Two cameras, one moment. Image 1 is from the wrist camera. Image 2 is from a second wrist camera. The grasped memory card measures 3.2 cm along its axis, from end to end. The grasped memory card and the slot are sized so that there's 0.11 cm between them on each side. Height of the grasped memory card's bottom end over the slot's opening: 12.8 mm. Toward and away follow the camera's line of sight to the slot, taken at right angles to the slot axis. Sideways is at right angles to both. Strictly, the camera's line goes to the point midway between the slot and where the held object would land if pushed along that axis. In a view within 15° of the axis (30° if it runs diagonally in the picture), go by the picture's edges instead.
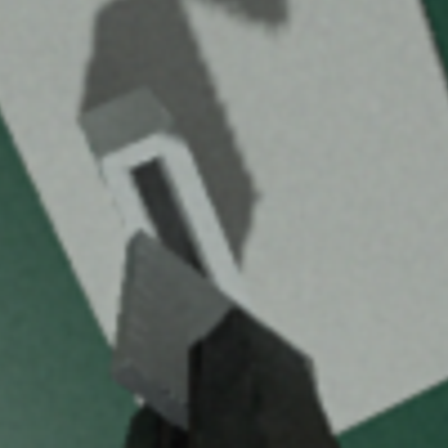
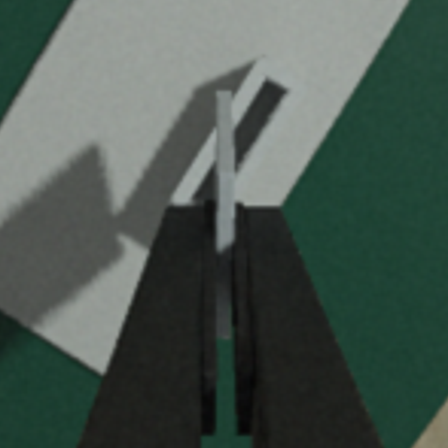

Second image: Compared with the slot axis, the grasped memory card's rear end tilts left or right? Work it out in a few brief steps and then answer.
Leading end at (221, 162)
30 mm back along its center line: (223, 253)
If it were straight, that would be at (198, 197)
The difference has a component of 24.6 px right
At about 7.87 px/mm, that's 24.6 / 7.87 = 3.1 mm
Its rear end leans asin(3.1 / 30) = 6° that way, so its leading end points left
=> right

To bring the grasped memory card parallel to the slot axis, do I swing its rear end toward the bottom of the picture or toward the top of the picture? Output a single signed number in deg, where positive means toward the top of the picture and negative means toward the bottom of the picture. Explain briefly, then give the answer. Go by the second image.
Leading end at (221, 162)
30 mm back along its center line: (223, 253)
If it were straight, that would be at (198, 197)
The difference has a component of 57.2 px toward the bottom of the picture
At about 7.6 px/mm, that's 57.2 / 7.6 = 7.5 mm
Its rear end leans asin(7.5 / 30) = 14° that way, so its leading end points toward the top of the picture
=> 14

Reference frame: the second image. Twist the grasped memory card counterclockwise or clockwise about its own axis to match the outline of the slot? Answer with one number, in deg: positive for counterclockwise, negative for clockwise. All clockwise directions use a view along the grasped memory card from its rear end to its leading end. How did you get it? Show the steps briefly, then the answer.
Across its leading end, its midline runs from (215, 162) to (228, 162)
Matched to the slot, that would run from (216, 159) to (227, 165)
So it's rolled about 29° counterclockwise
=> -29
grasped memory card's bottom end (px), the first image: (221, 300)
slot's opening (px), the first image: (187, 257)
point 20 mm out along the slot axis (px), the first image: (237, 340)
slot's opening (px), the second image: (235, 150)
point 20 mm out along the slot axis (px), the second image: (223, 168)
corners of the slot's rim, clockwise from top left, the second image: (265, 78), (286, 91), (205, 220), (184, 207)
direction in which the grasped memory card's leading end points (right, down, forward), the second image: [-0.01, -0.21, 0.98]
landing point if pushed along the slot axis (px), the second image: (229, 151)
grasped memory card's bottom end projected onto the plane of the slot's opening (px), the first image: (190, 250)
